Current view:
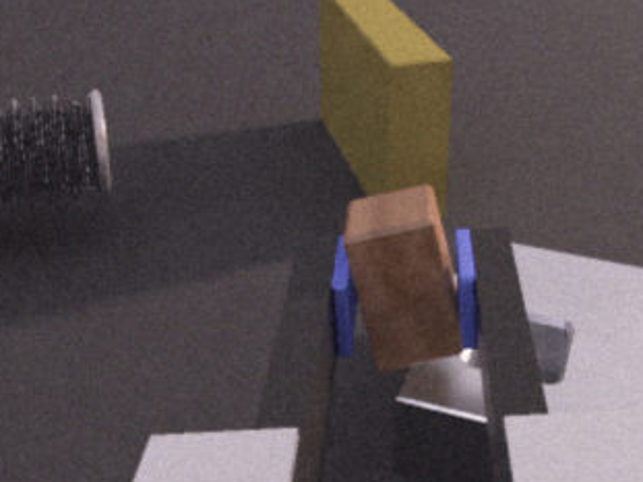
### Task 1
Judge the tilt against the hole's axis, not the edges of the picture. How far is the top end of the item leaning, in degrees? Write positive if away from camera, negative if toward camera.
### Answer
+4°

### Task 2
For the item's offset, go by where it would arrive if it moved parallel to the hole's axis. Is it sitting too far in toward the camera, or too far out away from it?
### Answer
Too far in toward the camera

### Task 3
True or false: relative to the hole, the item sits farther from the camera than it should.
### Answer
False

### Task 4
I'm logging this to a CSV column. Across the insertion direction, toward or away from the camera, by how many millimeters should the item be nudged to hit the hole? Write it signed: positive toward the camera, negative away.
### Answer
-7.1

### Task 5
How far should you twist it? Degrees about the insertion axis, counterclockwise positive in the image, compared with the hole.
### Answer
-19

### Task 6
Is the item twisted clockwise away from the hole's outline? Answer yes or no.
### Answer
No

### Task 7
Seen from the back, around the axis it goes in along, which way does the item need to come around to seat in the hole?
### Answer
Clockwise

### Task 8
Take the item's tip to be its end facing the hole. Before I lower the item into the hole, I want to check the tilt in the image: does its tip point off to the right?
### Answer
Yes

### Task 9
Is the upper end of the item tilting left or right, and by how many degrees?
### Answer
Left, 15 degrees

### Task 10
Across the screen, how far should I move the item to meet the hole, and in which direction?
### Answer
16.3 mm to the right

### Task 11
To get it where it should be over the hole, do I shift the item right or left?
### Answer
right
